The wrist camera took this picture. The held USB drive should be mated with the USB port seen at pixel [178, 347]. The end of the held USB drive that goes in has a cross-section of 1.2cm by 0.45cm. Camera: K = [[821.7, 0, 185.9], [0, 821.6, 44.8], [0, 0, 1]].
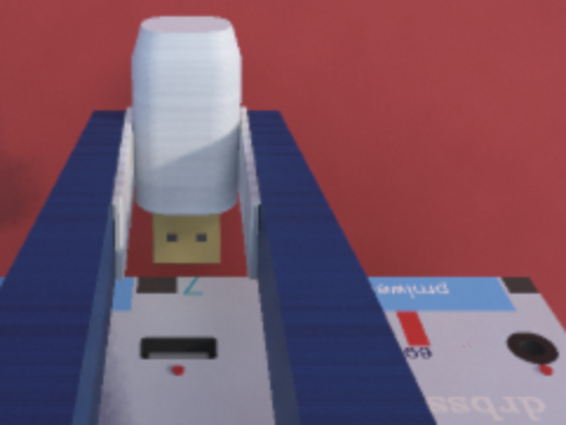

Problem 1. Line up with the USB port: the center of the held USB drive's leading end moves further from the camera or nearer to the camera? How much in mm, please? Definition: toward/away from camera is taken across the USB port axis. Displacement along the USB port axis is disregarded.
Nearer, 20.5 mm
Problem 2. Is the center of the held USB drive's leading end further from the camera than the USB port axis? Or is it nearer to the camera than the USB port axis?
Further
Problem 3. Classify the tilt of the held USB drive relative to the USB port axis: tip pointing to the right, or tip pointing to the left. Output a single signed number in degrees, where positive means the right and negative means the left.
0
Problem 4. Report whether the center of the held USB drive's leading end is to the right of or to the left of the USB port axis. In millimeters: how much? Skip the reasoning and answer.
Right, 1.4 mm
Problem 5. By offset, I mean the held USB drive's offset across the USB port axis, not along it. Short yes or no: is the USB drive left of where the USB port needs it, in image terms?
No
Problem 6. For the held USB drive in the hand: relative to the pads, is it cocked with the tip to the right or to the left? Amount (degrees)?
0°
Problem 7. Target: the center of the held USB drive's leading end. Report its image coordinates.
(186, 257)
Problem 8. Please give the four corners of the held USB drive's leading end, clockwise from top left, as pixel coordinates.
(154, 250), (218, 250), (219, 264), (153, 264)
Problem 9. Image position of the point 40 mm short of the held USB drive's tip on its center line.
(186, 53)
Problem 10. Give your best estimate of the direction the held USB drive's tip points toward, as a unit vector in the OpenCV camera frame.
[0.00, 0.94, 0.33]
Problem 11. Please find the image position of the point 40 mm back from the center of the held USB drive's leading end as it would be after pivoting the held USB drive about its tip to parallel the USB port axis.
(186, 53)
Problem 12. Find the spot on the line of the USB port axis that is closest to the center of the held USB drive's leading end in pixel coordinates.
(178, 331)
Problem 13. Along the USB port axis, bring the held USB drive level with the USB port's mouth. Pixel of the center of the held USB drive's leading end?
(186, 272)
